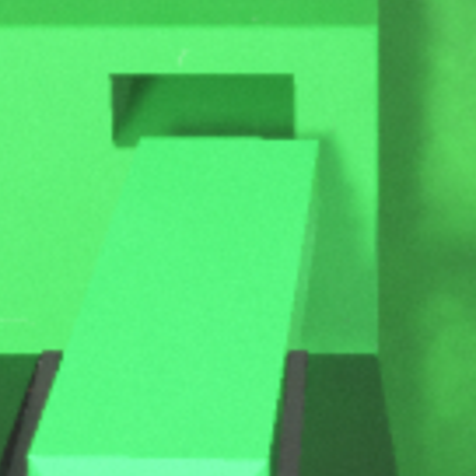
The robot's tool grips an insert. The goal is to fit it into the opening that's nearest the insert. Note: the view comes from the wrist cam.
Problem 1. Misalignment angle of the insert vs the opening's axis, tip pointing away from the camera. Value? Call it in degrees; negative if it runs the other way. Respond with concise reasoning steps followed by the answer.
If it were straight, the insert would be seen about 24° from end-on
It's seen about 24° from end-on
Its back end leans 24 - 24 = 0°
So: 0
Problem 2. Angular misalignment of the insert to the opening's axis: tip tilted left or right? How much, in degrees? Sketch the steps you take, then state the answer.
Tip at (231, 168)
50 mm back along its center line: (173, 406)
If it were straight, that would be at (194, 404)
The difference has a component of 20.3 px left
At about 11.92 px/mm, that's 20.3 / 11.92 = 1.7 mm
Its back end leans asin(1.7 / 50) = 2° that way, so its tip points right
So: Right, 2 degrees
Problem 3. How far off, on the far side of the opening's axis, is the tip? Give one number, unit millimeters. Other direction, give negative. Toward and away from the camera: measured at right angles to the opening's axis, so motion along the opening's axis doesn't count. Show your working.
Tip at (231, 168), opening at (203, 111)
Gap along the axis ≈ 7.0 mm
Pushed straight in, it lands at (235, 142)
Its miss has a component of 25.3 px away from the camera
Scale that way ≈ 8.58 px/mm
Offset = 25.3 / 8.58 = 2.9 mm
So: 2.9
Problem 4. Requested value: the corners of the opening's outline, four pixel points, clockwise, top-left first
(109, 72), (294, 72), (296, 149), (113, 149)
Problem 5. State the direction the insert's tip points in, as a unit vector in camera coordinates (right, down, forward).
[0.04, -0.42, 0.91]
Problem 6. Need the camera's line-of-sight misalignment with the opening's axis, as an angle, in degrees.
22 degrees
